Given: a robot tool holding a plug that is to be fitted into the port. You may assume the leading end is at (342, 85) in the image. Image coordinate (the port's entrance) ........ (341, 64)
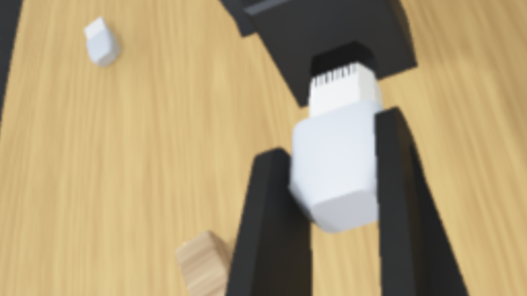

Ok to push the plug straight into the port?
Yes. It's lined up and straight, so slide it straight in.

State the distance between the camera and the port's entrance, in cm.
15.4 cm

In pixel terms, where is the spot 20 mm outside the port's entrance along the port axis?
(343, 117)

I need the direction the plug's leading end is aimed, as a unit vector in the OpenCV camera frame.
[0.03, -0.66, 0.75]

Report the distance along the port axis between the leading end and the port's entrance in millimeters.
8.5 mm

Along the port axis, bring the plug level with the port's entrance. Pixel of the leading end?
(341, 64)

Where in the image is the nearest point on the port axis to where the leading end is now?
(342, 85)

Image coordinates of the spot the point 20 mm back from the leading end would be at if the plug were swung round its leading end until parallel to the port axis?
(344, 143)
